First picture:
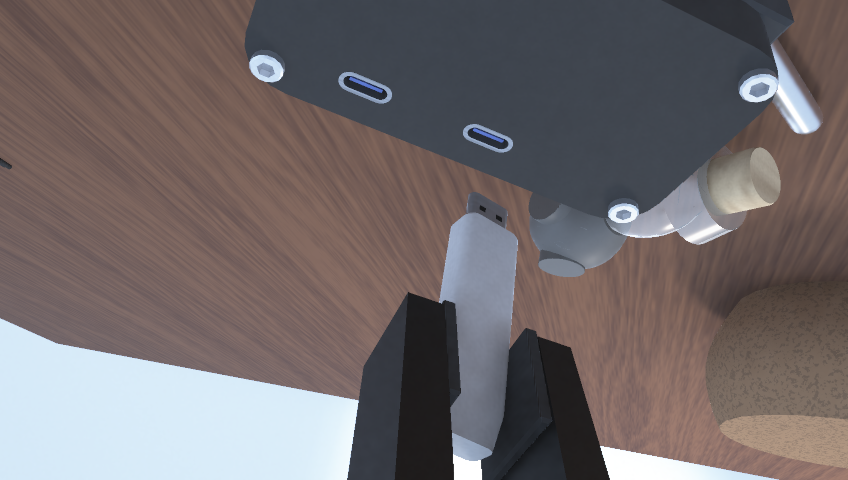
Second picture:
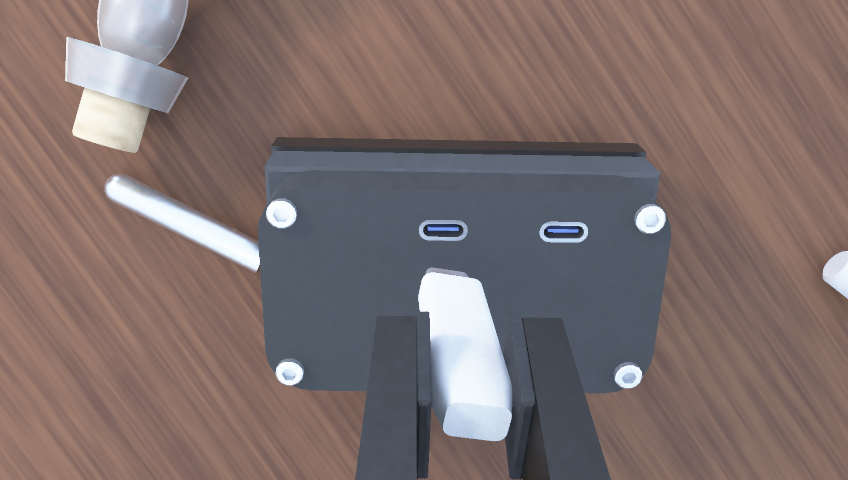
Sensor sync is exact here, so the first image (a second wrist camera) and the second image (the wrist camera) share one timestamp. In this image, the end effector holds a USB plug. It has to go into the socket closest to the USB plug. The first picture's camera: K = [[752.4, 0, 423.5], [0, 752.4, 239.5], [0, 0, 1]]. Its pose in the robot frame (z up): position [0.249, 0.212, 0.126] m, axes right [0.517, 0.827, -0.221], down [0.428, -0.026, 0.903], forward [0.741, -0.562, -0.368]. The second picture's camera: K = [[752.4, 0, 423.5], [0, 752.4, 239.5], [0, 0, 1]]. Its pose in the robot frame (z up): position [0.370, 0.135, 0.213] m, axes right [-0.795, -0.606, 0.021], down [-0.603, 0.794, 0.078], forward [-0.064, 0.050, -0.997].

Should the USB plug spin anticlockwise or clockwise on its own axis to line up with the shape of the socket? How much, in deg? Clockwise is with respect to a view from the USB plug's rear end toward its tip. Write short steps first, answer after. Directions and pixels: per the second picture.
Across its tip, its midline runs from (425, 271) to (467, 278)
Matched to the socket, that would run from (425, 275) to (467, 274)
So it's rolled about 10° clockwise
So: 10 degrees anticlockwise

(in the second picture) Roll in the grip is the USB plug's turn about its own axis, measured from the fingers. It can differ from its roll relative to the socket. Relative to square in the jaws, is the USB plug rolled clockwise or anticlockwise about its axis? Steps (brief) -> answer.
Across its tip, its midline runs from (425, 271) to (467, 278)
Square in the fingers, that would run from (425, 275) to (467, 274)
So it's rolled about 10° clockwise
So: Clockwise

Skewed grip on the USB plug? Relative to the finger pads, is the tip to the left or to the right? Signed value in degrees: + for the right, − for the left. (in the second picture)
-3

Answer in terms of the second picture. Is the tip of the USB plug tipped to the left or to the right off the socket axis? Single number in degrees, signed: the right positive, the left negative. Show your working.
Tip at (446, 275)
30 mm back along its center line: (463, 356)
If it were straight, that would be at (455, 354)
The difference has a component of 8.3 px to the right
At about 6.37 px/mm, that's 8.3 / 6.37 = 1.3 mm
Its rear end leans asin(1.3 / 30) = 2° that way, so its tip points to the left
So: -2

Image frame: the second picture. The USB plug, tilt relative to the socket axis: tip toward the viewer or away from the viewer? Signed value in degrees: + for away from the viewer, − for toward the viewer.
-1

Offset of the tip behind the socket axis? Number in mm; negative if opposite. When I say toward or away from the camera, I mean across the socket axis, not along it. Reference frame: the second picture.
2.1

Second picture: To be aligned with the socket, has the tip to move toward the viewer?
Yes
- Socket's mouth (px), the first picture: (488, 138)
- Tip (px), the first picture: (488, 203)
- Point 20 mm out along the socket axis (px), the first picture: (482, 215)
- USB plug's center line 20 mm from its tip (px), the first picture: (477, 292)
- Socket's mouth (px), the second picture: (443, 230)
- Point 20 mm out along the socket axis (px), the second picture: (447, 267)
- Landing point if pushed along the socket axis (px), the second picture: (442, 239)
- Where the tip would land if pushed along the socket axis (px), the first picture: (493, 131)
